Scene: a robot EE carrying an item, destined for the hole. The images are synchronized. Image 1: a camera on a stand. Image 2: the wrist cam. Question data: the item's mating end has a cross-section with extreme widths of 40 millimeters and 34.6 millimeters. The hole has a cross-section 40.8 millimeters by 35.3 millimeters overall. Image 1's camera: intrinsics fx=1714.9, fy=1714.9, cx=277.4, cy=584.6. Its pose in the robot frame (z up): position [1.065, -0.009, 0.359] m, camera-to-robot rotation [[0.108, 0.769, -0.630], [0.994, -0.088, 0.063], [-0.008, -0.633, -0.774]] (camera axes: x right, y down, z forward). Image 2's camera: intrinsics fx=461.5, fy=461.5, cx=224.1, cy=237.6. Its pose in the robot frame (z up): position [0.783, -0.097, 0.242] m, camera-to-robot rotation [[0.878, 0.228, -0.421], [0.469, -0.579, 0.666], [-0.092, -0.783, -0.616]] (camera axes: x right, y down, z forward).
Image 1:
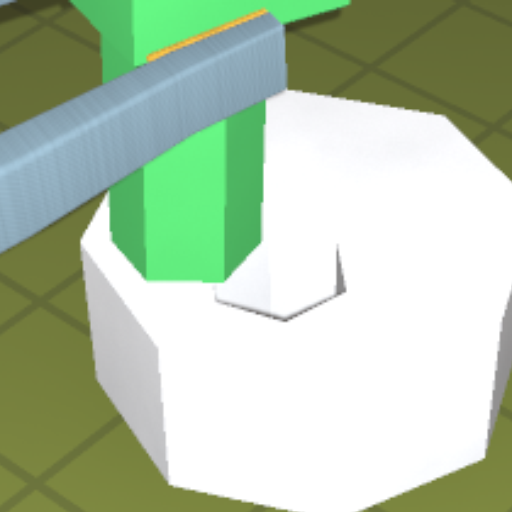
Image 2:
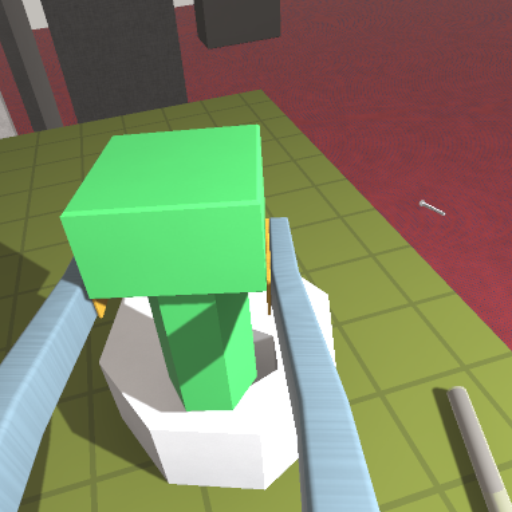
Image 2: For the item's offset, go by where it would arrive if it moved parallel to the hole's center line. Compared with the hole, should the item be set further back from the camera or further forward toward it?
Further back
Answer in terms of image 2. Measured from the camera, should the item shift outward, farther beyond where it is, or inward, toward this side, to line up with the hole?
Outward
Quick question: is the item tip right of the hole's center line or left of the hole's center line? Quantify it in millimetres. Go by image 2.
left, 14.7 mm
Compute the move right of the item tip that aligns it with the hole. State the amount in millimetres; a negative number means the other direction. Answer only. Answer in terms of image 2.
14.7
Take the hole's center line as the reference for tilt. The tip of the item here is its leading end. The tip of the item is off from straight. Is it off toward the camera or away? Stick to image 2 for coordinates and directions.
toward
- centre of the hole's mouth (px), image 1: (277, 271)
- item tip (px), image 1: (186, 241)
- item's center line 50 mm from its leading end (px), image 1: (184, 73)
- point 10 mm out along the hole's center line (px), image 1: (276, 242)
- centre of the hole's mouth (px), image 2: (240, 354)
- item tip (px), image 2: (212, 377)
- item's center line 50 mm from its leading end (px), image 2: (197, 294)
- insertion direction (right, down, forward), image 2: [0.09, 0.78, 0.62]
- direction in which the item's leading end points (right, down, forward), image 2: [0.11, 0.82, 0.57]
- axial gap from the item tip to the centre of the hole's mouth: 11.9 mm
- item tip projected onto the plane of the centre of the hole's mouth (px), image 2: (215, 392)
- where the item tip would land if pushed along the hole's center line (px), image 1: (188, 275)
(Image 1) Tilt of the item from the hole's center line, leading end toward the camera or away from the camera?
toward
